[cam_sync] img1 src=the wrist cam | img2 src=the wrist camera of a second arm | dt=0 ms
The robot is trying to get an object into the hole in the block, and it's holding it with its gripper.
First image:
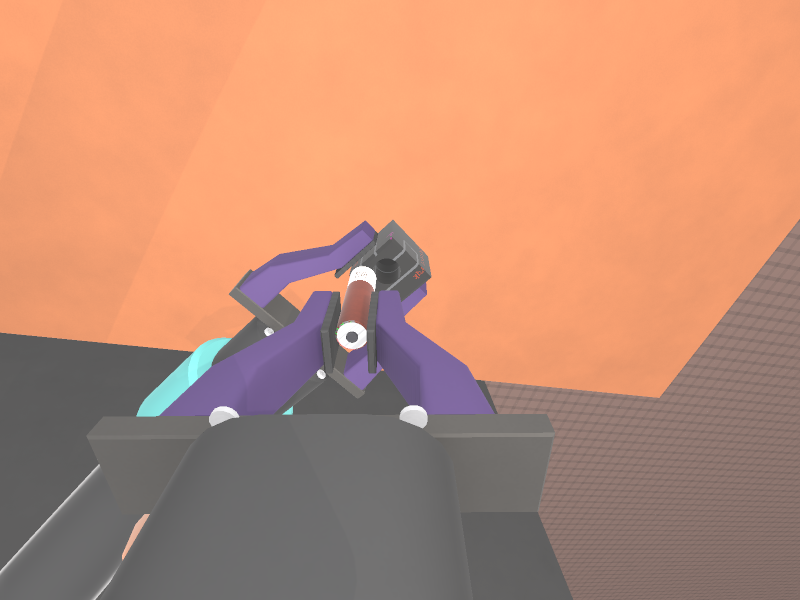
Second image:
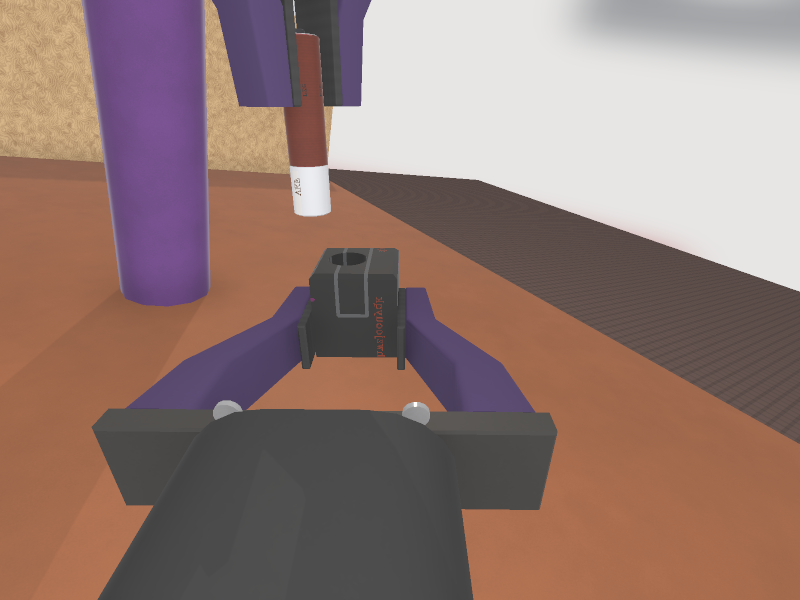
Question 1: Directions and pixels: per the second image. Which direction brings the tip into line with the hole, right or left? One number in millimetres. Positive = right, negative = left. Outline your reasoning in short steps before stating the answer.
Tip at (313,212), hole at (347,258)
Gap along the axis ≈ 15.7 mm
Pushed straight in, it lands at (317,263)
Its miss has a component of 30.7 px left
Scale that way ≈ 3.24 px/mm
Offset = 30.7 / 3.24 = 9.5 mm
Final answer: 9.5
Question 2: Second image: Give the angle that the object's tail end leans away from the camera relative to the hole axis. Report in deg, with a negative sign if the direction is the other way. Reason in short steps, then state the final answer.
If it were straight, the object would be seen about 77° from end-on
It's seen about 77° from end-on
Its tail end leans 77 - 77 = 0°
Final answer: 0
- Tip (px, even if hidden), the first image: (363,278)
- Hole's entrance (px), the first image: (386,271)
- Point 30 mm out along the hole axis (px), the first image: (384,302)
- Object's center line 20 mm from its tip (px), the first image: (358,300)
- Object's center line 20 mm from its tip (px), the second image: (306,139)
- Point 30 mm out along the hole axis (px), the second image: (342,159)
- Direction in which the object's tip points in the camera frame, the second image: [0.00, 0.90, 0.43]
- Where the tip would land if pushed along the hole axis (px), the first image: (365,263)
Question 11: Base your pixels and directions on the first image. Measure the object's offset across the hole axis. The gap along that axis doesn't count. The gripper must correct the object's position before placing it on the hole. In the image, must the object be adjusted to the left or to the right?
To the right
